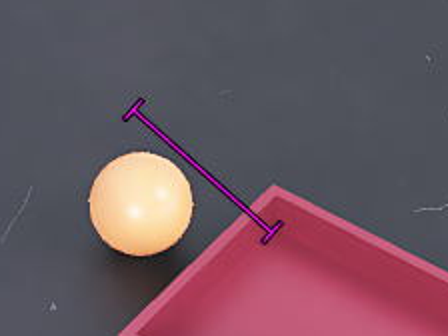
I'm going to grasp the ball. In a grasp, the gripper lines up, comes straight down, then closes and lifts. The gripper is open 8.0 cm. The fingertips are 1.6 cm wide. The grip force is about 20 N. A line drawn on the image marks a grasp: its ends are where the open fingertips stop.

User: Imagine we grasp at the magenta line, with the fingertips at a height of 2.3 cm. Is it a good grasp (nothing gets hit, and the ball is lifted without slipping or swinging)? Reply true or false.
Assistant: false
